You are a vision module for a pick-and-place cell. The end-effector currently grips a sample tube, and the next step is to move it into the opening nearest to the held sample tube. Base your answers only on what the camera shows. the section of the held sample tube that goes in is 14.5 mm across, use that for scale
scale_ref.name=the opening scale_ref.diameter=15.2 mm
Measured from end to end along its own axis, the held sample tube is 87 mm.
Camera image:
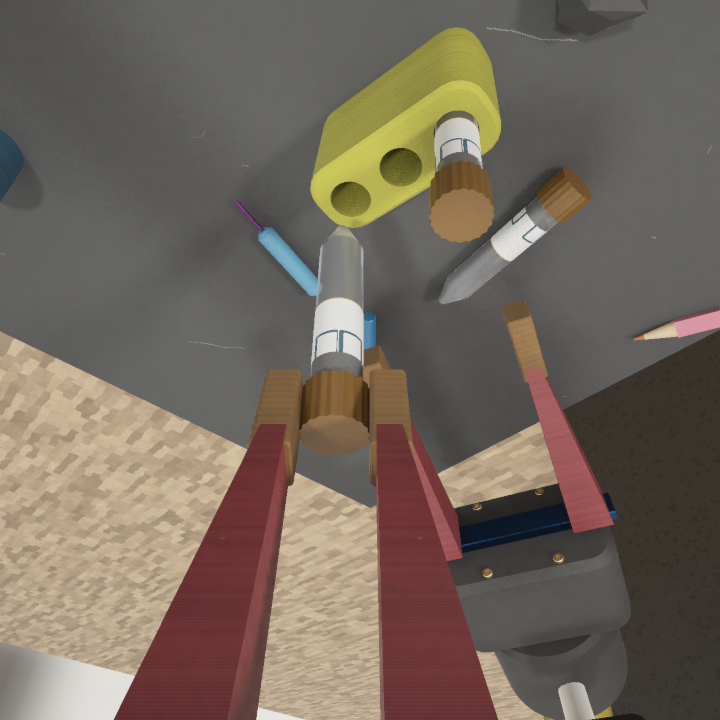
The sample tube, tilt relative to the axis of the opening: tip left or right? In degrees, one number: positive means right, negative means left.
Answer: -4

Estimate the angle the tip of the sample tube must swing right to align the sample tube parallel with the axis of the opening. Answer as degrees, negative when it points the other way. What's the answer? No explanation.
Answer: 4

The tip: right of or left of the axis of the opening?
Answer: Left

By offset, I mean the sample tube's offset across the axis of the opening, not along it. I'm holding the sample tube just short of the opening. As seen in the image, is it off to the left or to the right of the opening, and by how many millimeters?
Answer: To the left, 1.2 mm

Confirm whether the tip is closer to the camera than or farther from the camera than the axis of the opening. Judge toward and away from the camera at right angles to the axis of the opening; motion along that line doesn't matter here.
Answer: Closer

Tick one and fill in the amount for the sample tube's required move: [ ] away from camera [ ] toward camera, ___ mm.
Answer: Away from camera, 1.4 mm

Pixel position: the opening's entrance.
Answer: (350, 199)

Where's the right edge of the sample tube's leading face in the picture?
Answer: (347, 230)

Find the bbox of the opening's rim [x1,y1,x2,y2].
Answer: [330, 181, 371, 216]

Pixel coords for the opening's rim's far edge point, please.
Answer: (348, 216)

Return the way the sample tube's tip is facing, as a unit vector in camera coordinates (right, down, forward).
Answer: [0.00, -0.75, 0.66]

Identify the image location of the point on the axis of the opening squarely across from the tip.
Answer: (345, 233)

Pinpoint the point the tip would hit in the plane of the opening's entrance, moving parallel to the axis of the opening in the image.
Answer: (347, 195)
